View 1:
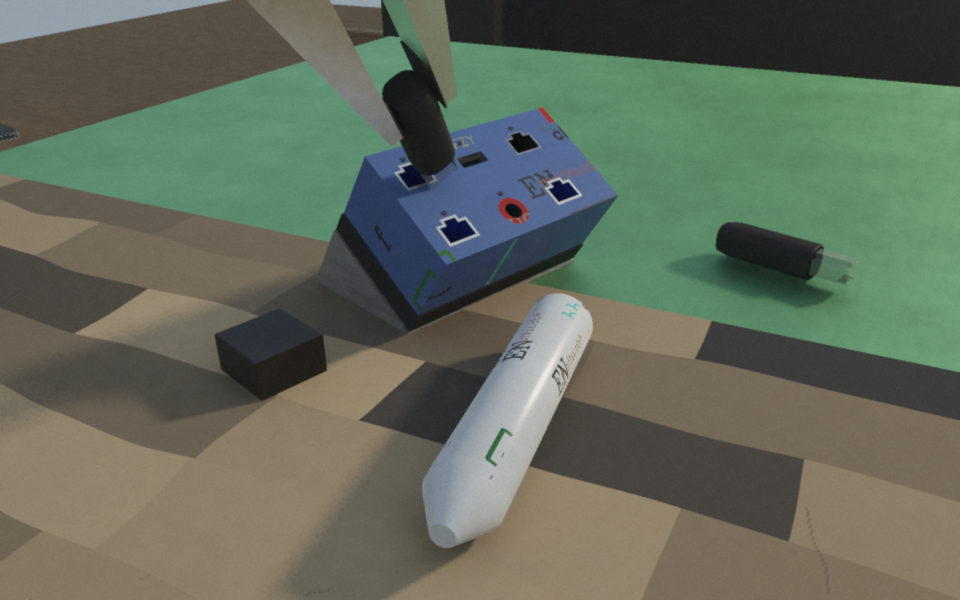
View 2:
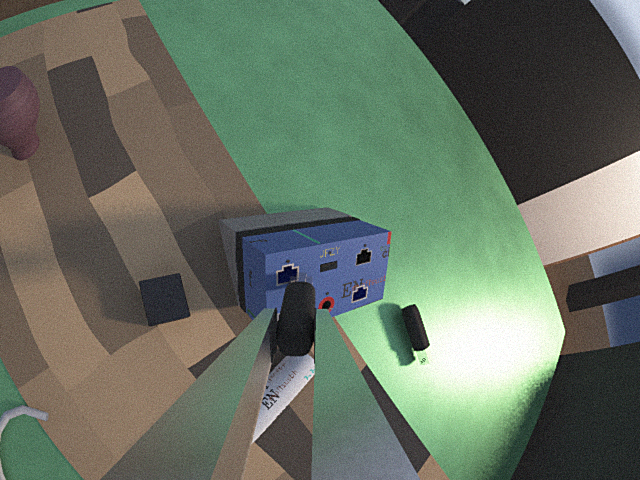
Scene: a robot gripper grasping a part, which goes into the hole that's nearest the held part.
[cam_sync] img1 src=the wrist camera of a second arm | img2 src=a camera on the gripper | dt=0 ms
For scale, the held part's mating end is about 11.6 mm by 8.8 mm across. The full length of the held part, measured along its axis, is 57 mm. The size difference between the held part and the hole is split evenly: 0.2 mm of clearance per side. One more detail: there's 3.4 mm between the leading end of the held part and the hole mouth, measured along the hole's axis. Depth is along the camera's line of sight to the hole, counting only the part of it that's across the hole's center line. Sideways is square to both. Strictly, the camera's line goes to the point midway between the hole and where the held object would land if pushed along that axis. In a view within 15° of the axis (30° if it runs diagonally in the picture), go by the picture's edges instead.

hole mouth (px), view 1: [416, 176]
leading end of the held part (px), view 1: [439, 173]
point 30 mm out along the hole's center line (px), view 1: [443, 116]
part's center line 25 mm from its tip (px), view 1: [426, 140]
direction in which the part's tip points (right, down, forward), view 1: [0.13, 0.28, 0.95]
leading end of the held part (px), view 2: [301, 281]
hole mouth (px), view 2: [287, 275]
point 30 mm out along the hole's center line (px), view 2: [319, 299]
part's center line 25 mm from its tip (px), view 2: [299, 304]
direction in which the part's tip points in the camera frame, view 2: [0.00, -0.30, 0.95]
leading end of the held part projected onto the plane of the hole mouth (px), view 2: [298, 279]
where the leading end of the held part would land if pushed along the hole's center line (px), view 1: [436, 179]
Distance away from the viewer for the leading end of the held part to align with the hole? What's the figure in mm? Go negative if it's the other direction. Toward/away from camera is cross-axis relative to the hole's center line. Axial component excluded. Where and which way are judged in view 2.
-7.5
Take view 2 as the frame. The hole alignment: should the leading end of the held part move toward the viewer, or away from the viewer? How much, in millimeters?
toward, 7.5 mm
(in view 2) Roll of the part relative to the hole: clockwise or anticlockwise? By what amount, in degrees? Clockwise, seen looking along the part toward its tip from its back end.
anticlockwise, 2°
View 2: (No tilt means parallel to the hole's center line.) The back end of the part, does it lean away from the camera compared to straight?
No
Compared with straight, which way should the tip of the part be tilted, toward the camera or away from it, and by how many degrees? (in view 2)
Toward the camera, 28°
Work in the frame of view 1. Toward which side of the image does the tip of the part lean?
Right
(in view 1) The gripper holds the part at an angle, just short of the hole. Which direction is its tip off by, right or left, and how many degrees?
Right, 20 degrees
